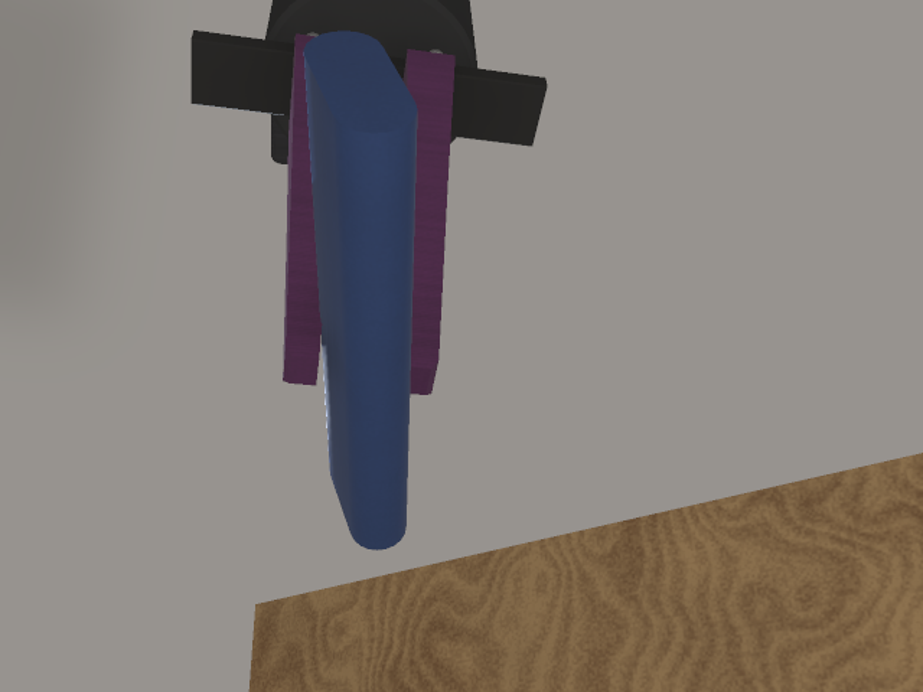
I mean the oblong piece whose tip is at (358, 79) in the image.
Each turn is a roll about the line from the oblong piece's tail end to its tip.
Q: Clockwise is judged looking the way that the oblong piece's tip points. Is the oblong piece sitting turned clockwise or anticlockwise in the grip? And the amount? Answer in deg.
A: clockwise, 18 degrees

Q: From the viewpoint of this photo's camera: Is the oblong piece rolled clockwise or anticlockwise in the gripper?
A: anticlockwise

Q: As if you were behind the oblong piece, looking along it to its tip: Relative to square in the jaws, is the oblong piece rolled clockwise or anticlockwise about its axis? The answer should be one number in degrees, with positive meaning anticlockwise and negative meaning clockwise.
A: -18
